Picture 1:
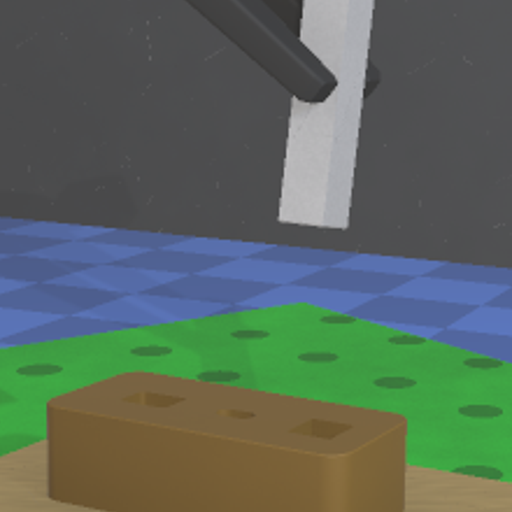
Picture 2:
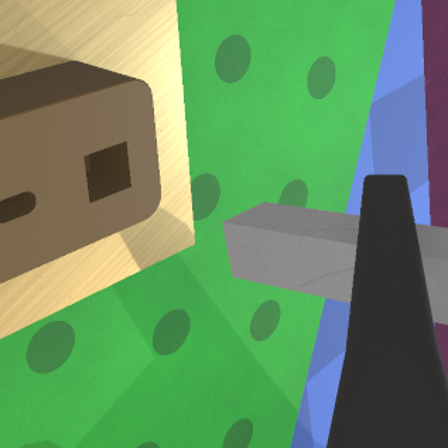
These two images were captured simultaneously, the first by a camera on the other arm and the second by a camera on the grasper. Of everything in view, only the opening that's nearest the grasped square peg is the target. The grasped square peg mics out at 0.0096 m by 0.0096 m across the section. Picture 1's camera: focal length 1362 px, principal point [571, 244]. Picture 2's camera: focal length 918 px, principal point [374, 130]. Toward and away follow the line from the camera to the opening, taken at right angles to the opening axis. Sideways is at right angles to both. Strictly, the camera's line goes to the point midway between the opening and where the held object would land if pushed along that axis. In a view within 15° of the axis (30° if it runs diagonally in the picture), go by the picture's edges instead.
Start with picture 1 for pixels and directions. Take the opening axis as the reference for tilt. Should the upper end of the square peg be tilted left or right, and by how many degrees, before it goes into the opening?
Left, 5 degrees
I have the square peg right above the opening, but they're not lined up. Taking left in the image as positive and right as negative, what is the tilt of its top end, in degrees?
-5°
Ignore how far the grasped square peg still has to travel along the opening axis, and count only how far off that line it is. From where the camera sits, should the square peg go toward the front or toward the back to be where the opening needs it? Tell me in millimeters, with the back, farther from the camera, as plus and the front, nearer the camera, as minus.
-1.0 mm
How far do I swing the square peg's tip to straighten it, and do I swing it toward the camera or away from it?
9°, away from the camera
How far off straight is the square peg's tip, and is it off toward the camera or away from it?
9°, toward the camera
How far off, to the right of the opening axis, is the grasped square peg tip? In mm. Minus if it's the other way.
-2.3
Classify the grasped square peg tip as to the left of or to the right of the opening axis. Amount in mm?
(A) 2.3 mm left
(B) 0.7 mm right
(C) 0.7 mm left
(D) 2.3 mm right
A
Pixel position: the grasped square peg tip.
[313, 225]
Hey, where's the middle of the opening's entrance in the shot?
[321, 428]
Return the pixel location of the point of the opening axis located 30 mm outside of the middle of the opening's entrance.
[324, 280]
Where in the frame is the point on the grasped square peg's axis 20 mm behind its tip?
[325, 122]
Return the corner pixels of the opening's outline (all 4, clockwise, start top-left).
[286, 431], [312, 418], [355, 425], [330, 439]
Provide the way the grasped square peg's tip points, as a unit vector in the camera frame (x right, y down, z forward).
[-0.12, 0.99, 0.01]
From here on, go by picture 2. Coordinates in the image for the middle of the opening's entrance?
[108, 171]
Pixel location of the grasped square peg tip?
[247, 238]
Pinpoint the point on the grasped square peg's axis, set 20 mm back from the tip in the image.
[337, 255]
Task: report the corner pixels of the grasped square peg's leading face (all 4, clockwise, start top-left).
[220, 221], [262, 201], [272, 254], [231, 276]
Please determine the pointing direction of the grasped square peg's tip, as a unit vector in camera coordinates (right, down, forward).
[-0.78, -0.05, 0.63]
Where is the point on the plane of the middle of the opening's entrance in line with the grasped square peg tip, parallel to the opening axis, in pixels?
[97, 177]
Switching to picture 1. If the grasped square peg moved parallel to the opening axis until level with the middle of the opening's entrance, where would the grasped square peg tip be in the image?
[309, 427]
